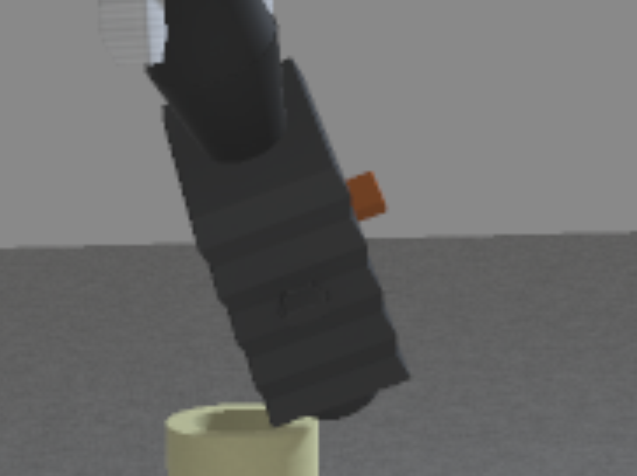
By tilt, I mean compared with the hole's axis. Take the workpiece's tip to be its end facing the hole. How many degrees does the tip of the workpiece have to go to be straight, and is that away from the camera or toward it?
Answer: 32°, toward the camera
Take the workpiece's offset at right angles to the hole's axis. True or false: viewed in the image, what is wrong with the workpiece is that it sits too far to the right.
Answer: True
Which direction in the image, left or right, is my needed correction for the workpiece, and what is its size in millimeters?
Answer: Left, 9.3 mm
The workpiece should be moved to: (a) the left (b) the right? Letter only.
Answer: a
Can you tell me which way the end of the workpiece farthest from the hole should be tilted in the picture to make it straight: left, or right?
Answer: Right
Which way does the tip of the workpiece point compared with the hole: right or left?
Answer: Right
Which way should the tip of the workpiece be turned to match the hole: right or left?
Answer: Left
